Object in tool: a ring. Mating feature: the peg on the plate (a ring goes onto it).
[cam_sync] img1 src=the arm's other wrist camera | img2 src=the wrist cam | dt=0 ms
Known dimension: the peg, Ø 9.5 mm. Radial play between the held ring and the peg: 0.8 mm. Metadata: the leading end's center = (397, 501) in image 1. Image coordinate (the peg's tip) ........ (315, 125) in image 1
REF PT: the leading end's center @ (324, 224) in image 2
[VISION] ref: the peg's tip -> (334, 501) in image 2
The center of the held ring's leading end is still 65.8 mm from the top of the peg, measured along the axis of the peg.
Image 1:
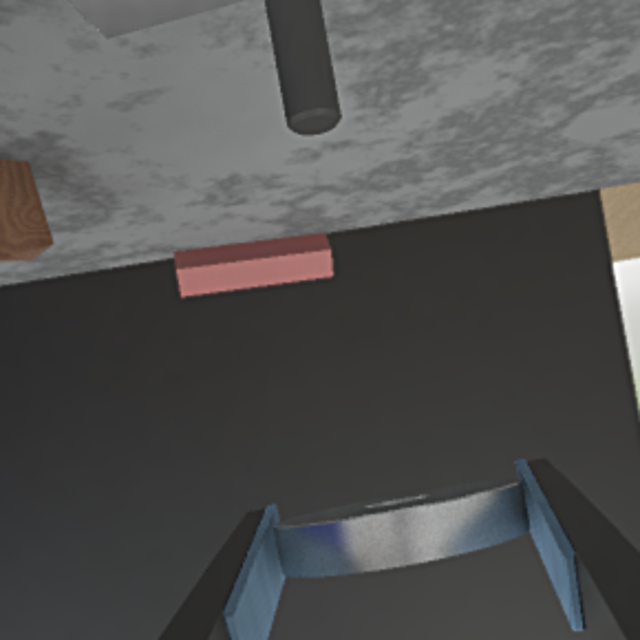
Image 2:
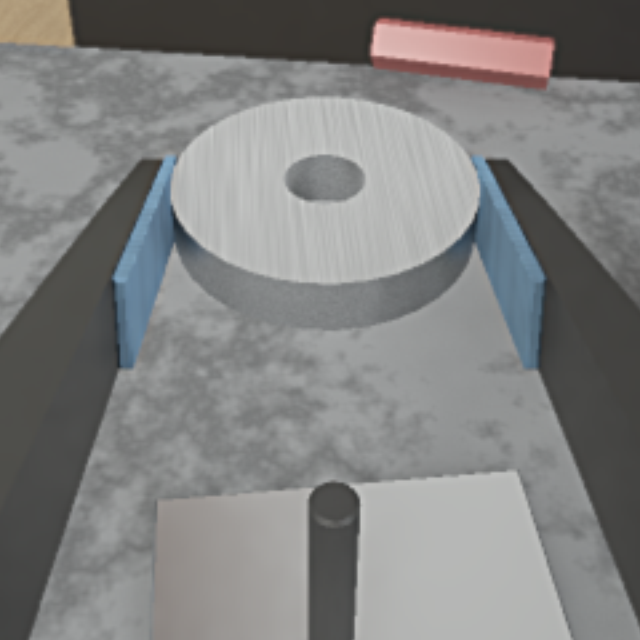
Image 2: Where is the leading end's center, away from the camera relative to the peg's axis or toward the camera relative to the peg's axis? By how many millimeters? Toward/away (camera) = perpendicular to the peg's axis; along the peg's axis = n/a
2 mm toward
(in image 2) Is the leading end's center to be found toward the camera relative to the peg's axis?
yes
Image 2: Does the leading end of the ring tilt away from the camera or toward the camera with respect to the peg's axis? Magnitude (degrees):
0°
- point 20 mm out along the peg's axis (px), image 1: (335, 240)
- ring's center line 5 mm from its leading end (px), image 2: (324, 196)
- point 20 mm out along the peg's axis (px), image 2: (336, 427)
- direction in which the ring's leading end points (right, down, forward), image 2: [0.00, 0.83, 0.55]
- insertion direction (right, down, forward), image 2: [0.00, 0.83, 0.55]
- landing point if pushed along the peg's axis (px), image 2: (320, 511)
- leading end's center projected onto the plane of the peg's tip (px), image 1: (327, 118)
